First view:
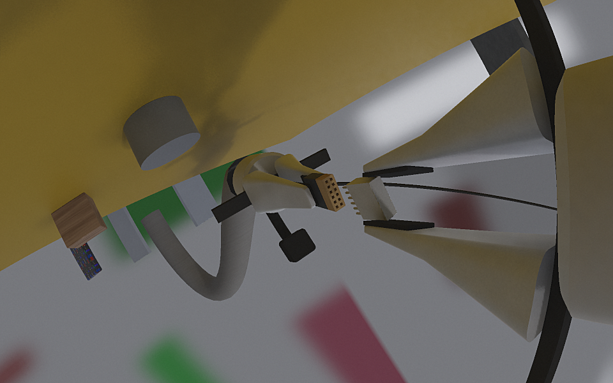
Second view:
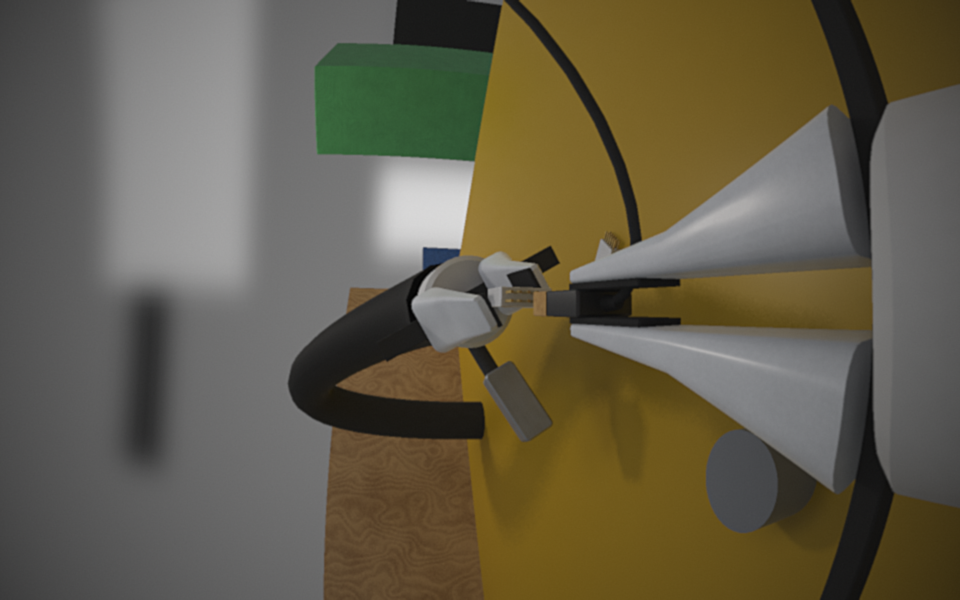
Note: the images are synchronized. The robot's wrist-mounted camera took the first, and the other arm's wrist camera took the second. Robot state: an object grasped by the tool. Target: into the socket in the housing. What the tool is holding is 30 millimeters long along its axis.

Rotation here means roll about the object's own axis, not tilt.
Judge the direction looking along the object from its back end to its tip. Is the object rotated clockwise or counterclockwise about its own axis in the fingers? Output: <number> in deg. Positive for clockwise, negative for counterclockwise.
-30
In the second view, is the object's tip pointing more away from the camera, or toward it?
toward
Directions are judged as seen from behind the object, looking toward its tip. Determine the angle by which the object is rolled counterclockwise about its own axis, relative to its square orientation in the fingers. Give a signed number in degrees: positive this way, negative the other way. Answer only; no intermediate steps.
30
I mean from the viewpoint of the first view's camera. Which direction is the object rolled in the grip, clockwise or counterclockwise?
counterclockwise
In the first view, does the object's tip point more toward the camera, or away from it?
away
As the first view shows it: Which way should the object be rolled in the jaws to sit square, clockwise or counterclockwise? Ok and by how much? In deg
clockwise, 30 deg
